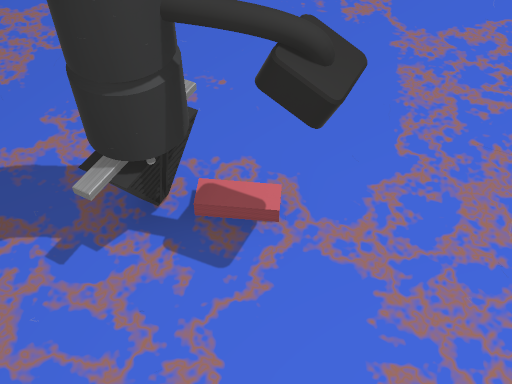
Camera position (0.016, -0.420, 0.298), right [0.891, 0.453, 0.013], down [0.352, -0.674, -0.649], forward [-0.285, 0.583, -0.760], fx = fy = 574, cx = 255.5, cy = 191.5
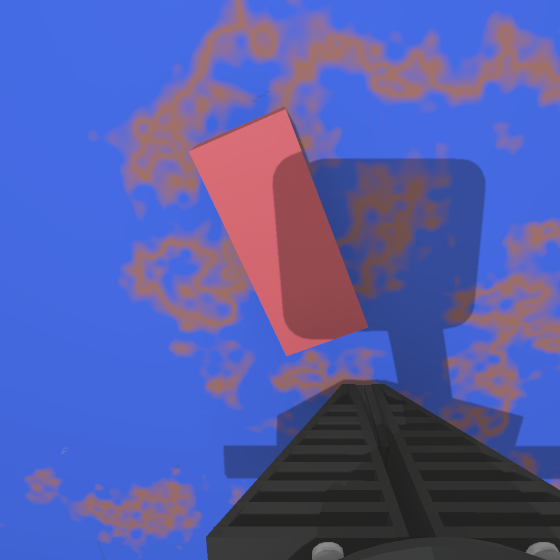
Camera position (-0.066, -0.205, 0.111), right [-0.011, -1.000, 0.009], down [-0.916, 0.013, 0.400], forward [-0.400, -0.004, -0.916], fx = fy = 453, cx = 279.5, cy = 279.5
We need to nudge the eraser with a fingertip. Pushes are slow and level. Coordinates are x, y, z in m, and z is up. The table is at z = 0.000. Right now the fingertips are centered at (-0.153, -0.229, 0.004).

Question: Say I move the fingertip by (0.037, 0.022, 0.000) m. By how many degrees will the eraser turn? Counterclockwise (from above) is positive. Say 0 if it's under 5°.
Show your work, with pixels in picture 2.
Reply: The push goes from (360, 406) to (286, 294).
In picture 2, it goes mostly up.
The center of mass is at (285, 238).
The push's line passes left of the center of mass.
Pushing up, left of the center of mass, turns it clockwise.
Answer: -22
